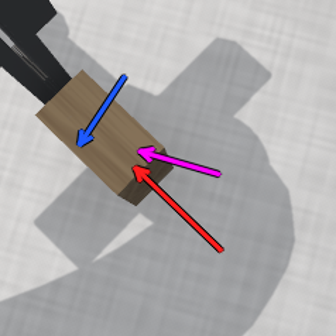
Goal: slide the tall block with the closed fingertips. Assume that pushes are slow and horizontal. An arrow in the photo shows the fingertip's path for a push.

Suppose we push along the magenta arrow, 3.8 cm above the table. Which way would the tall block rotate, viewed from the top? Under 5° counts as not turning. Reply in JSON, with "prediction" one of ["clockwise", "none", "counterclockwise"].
{"prediction": "none"}
